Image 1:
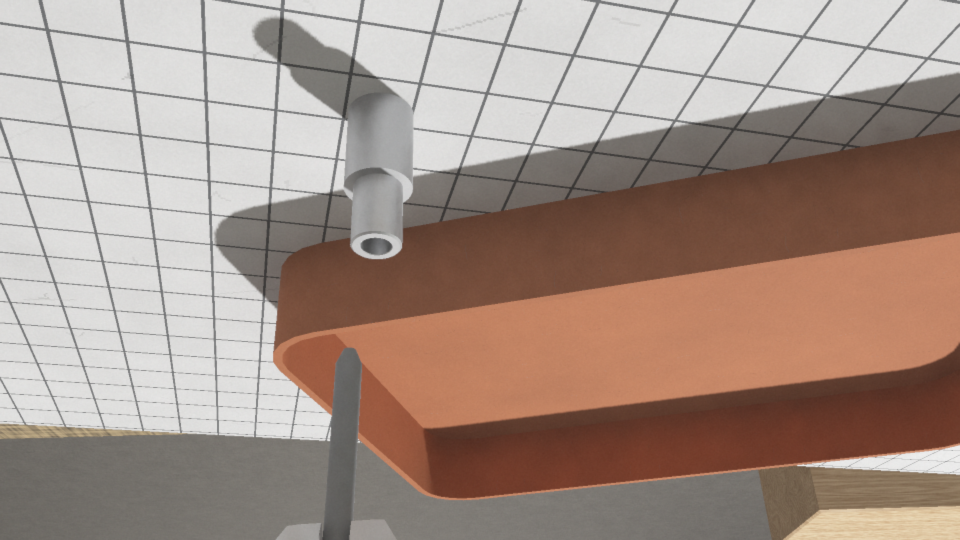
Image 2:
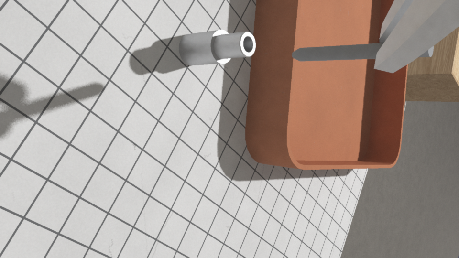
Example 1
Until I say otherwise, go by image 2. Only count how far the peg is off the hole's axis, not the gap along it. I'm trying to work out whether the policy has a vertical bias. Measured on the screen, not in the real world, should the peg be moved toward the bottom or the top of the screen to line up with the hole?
Top

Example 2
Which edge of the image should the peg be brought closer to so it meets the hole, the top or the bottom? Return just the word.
top

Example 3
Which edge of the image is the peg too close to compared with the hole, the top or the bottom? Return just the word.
bottom
